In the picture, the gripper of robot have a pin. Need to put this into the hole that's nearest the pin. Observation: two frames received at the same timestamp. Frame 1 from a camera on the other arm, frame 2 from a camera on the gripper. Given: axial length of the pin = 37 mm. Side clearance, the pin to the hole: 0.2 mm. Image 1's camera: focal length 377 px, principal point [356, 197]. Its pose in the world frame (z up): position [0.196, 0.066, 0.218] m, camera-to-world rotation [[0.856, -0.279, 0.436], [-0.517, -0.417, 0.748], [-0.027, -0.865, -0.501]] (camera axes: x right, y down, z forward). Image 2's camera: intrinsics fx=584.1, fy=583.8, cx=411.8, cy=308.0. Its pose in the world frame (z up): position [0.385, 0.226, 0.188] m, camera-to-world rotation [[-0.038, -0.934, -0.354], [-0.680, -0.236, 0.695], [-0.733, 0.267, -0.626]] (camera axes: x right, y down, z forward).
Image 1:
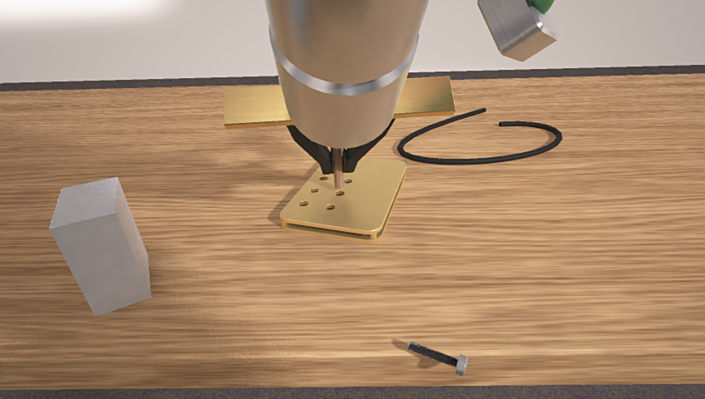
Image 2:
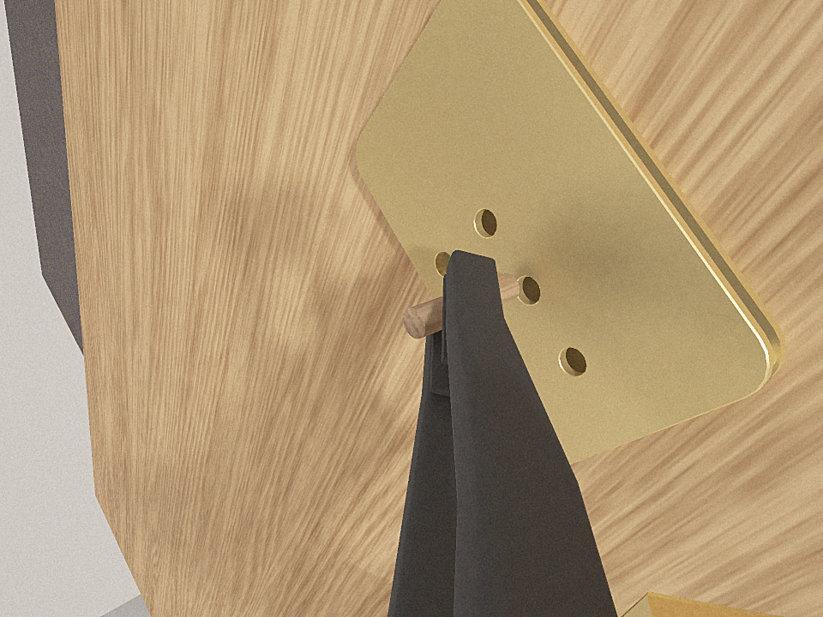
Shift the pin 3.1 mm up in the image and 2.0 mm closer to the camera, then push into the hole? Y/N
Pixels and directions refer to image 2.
No. That move goes the wrong way. Shift the pin 3.1 mm down in the image and 2.0 mm closer to the camera. Then push it straight in.
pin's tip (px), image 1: [339, 186]
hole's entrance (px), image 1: [339, 193]
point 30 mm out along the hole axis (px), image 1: [337, 162]
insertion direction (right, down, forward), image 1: [0.03, 0.86, 0.50]
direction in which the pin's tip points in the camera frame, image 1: [0.03, 0.86, 0.50]
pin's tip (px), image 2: [508, 286]
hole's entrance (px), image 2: [527, 290]
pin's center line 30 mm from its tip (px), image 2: [434, 315]
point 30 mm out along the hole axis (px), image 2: [456, 319]
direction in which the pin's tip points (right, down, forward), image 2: [0.73, -0.27, 0.63]
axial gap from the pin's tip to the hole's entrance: 4.8 mm
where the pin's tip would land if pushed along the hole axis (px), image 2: [518, 282]
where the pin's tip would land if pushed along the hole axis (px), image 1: [339, 191]
